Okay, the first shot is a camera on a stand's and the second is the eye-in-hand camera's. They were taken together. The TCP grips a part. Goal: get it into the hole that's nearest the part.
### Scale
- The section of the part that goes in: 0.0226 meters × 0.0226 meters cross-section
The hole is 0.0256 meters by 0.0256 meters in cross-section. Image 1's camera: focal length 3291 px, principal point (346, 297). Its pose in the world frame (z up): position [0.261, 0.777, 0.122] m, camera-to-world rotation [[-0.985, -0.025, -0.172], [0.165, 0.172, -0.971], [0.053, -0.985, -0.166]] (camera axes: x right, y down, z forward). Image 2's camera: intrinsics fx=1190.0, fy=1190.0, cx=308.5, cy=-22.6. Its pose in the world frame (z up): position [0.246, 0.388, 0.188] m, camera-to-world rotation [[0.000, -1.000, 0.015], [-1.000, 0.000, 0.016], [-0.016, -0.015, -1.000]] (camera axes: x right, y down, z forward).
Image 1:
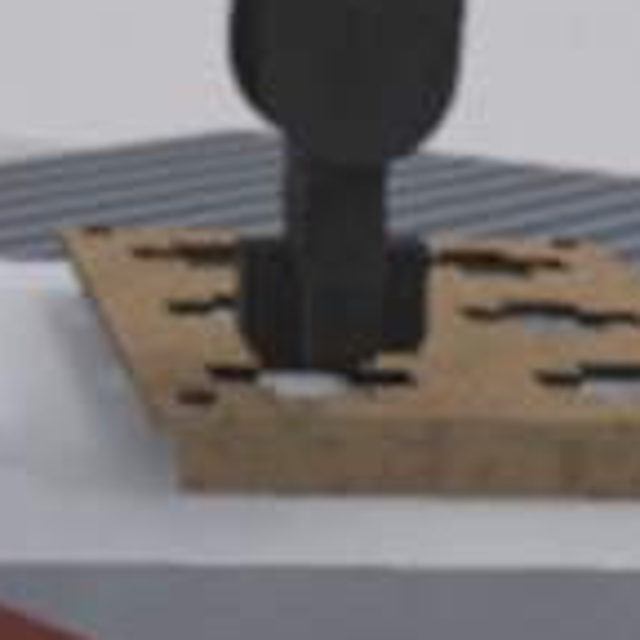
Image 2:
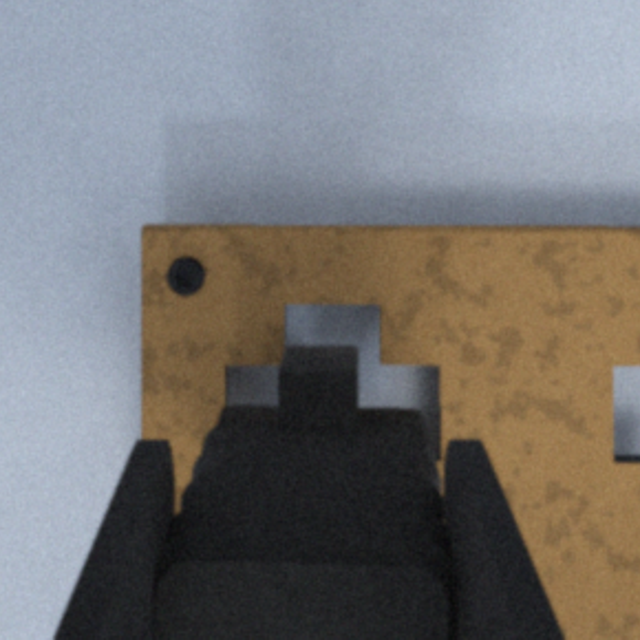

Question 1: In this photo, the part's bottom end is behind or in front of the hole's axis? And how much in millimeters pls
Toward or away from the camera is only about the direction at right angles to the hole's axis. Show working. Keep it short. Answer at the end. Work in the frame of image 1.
Image 1: tip at (329, 349), hole at (312, 375)
Image 2: tip at (322, 439), hole at (332, 413)
Let g be the gap along the axis, d the offset away from image 1's camera, and s the offset to the right in image 1
s ≈ 1.9 mm
In image 1 it looks 3.3 mm out along the axis: 0.98 g + 0.19 d = 3.3
In image 2 it looks -1.2 mm across the axis (right is positive): 0.98 d - 0.18 s = -1.2
Solving: g = 3.5 mm, d = -0.9 mm
=> 0.9 mm in front
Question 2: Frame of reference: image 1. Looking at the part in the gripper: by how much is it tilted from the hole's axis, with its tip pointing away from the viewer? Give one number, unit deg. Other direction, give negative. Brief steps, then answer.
If it were straight, the part would be seen about 80° from end-on
It's seen about 77° from end-on
Its rear end leans 80 - 77 = 3° toward the viewer, so its tip points away from the viewer
=> 3
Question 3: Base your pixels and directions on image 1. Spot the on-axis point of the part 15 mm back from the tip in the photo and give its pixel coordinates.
(333, 227)
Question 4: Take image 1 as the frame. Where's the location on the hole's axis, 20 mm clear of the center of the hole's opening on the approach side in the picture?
(320, 213)
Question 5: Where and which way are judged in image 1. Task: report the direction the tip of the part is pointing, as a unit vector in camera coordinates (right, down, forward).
[-0.03, 0.98, 0.20]
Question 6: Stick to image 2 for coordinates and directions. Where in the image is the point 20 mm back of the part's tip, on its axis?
(314, 508)
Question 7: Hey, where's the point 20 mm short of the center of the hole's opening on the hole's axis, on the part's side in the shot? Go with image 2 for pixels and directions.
(333, 482)
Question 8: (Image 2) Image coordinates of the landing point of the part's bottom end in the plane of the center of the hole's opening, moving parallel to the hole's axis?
(322, 428)
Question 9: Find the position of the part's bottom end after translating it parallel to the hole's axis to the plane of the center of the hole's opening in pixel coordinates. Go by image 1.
(328, 377)
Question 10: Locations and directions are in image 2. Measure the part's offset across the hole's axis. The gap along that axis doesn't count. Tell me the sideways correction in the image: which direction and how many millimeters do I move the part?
Right, 1.2 mm
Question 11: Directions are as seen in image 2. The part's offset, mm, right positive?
-1.2 mm
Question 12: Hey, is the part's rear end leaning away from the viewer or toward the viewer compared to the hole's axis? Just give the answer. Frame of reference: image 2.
Toward
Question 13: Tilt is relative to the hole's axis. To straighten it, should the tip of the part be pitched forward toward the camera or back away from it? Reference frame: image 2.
The tip should be pitched forward toward the camera.
